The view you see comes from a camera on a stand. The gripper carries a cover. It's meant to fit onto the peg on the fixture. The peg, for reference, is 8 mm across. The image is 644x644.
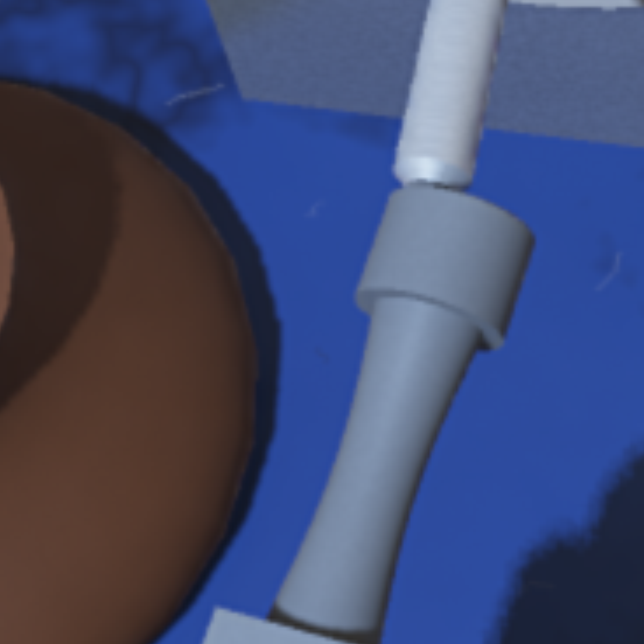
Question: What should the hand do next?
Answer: Tilt the cover's back end 7 degrees to the right and 5 degrees nearer to the camera, pivoting on its leading end. Shift the cover 3.9 mm to the left and 0.6 mm nearer to the camera. Then guide it straight on.
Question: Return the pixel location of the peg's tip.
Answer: [429, 190]
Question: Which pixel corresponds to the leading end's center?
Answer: [463, 218]
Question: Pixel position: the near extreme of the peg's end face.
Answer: [431, 180]
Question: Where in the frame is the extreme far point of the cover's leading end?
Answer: [458, 242]
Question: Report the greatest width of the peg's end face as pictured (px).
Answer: 48 px
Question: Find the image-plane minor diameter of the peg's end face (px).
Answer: 20 px
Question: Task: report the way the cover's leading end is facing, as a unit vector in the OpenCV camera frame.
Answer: [0.26, -0.89, 0.38]
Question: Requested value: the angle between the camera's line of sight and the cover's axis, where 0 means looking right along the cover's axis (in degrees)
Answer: 71 degrees
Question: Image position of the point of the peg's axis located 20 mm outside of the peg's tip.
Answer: [390, 374]
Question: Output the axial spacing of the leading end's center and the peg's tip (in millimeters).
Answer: 2.1 mm
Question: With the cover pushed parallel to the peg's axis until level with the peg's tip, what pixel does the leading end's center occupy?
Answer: [467, 200]
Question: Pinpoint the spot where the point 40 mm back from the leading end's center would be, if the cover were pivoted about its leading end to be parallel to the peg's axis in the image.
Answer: [385, 607]
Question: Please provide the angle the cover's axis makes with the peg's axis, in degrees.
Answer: 9 degrees
